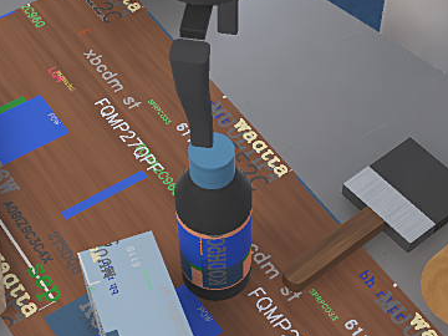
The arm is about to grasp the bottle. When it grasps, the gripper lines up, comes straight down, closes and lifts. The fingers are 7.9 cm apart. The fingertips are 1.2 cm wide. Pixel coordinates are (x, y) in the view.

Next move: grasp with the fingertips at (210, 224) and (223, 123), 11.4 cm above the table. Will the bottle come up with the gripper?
Yes.
